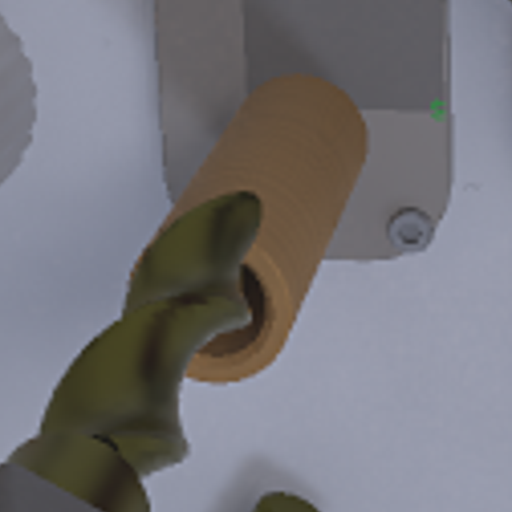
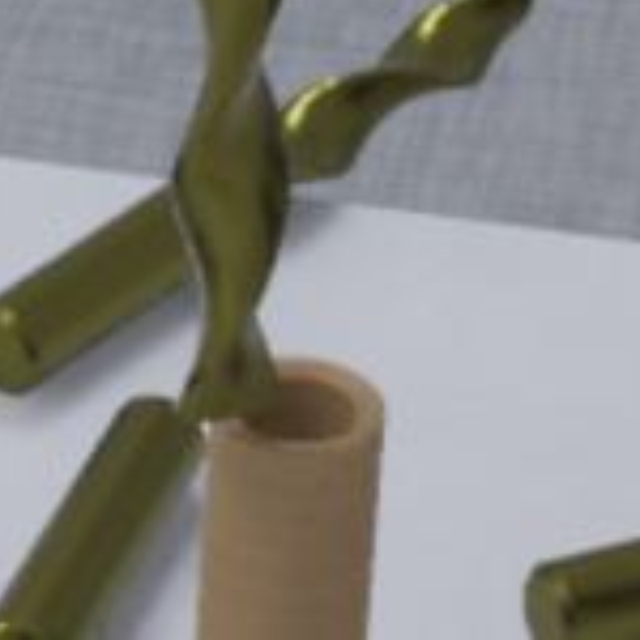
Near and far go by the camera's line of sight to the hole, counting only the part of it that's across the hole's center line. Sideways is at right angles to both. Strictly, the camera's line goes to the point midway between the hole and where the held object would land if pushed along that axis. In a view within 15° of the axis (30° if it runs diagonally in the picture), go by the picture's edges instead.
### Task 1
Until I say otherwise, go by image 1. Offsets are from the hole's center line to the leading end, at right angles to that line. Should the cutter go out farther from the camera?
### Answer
Yes

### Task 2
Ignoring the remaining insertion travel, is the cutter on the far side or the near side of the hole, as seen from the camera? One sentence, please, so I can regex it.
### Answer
It is on the near side.

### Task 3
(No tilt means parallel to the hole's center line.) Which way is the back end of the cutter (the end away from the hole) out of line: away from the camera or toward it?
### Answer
Toward it

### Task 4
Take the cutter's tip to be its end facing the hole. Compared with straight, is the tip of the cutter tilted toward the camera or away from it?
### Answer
The tip is tilted 3° away from the camera.

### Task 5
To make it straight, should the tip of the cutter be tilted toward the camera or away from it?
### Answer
The tip should be tilted 3° toward the camera.
